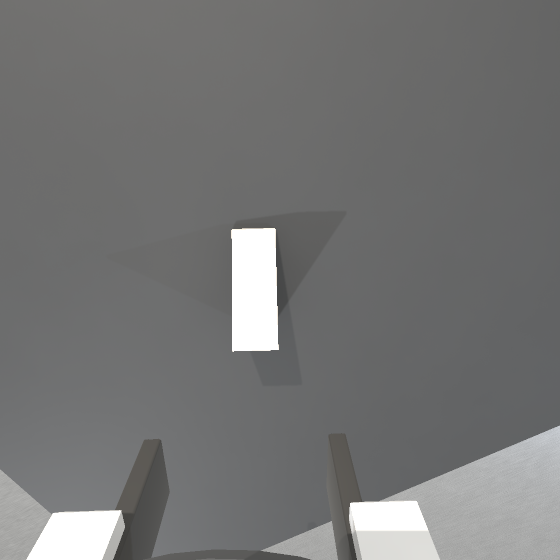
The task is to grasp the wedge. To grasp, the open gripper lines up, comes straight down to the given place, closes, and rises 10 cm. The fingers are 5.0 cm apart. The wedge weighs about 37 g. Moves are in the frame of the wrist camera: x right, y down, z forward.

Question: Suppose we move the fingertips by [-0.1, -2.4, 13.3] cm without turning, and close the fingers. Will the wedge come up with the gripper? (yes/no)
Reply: yes

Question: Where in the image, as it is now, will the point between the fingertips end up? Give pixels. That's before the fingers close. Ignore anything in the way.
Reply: [263, 330]

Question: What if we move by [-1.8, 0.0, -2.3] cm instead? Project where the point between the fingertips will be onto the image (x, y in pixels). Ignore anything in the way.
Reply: [166, 505]

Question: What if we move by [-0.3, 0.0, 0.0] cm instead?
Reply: [238, 461]
